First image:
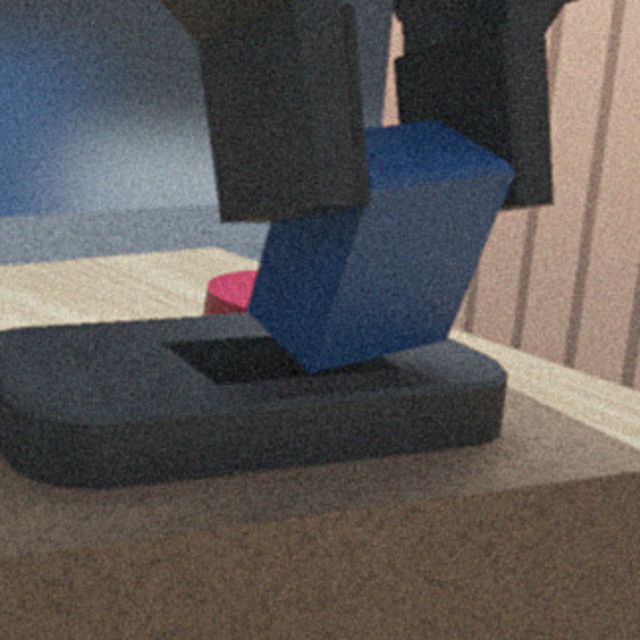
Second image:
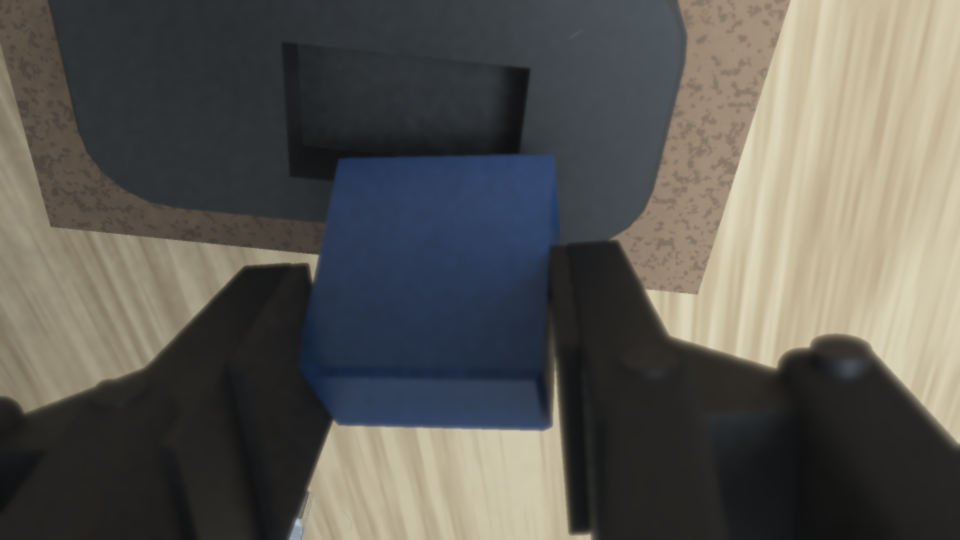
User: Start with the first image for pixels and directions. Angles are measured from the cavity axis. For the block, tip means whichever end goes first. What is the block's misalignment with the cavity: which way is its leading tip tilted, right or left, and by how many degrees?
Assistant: Left, 11 degrees
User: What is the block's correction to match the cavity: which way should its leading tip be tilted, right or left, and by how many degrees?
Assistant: Right, 11 degrees
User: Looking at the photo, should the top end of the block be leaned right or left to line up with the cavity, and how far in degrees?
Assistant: Left, 11°
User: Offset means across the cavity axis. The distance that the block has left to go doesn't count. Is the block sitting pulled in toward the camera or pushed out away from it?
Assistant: Pulled in toward the camera, 1 mm.
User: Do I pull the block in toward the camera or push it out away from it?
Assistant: Push it out away from the camera, 1 mm.
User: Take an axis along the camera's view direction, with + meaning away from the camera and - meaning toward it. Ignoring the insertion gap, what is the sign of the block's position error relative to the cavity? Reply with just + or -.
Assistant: -
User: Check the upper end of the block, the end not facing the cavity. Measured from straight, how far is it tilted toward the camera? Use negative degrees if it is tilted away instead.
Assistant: 16°
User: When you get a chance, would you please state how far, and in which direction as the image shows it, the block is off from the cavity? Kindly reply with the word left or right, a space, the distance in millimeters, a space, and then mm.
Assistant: right 10 mm
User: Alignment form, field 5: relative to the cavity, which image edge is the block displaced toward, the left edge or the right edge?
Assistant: Right edge
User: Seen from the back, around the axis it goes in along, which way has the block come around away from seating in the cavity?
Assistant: Counterclockwise
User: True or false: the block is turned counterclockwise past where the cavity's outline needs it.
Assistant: True
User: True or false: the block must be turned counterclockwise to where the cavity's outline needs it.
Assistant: False
